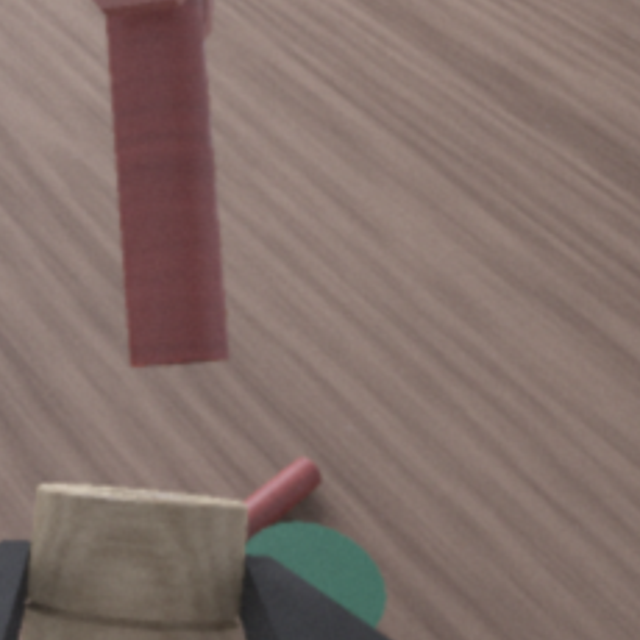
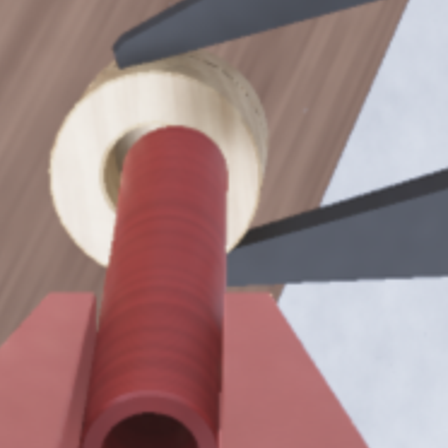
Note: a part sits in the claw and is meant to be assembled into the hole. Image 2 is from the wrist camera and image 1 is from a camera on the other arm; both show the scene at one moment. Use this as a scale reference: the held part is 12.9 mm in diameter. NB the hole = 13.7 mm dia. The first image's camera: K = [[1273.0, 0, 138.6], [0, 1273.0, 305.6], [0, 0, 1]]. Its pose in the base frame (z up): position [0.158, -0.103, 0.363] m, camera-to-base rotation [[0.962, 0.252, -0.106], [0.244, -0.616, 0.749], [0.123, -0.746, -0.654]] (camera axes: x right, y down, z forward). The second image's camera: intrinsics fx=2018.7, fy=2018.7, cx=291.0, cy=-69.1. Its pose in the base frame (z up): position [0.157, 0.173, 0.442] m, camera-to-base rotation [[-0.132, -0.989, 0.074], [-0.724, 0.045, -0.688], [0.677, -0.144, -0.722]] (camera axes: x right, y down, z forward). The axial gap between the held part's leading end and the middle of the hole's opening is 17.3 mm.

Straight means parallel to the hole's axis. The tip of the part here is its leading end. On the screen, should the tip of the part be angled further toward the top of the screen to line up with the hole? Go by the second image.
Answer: No
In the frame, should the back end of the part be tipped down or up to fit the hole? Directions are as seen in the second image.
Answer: up
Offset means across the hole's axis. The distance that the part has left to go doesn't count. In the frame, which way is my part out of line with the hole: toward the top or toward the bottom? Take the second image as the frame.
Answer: top
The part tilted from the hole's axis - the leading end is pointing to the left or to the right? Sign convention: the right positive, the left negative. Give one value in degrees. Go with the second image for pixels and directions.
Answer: -3
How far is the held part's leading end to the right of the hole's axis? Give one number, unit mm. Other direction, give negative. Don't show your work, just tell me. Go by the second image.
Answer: 4.2
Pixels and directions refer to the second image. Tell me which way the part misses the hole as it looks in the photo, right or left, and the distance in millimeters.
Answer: Right, 4.2 millimeters
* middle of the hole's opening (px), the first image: [142, 494]
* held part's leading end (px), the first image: [179, 362]
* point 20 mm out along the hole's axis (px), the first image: [156, 342]
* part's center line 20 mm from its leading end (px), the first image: [168, 209]
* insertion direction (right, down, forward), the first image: [-0.09, 0.99, -0.11]
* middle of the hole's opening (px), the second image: [155, 176]
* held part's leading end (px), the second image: [175, 174]
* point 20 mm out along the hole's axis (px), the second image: [138, 214]
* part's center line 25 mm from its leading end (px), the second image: [167, 260]
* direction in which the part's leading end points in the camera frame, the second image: [-0.02, -0.26, 0.97]
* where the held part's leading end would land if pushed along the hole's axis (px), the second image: [187, 144]
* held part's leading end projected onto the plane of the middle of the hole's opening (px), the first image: [168, 498]
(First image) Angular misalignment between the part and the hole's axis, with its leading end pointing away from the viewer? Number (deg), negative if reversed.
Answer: 1
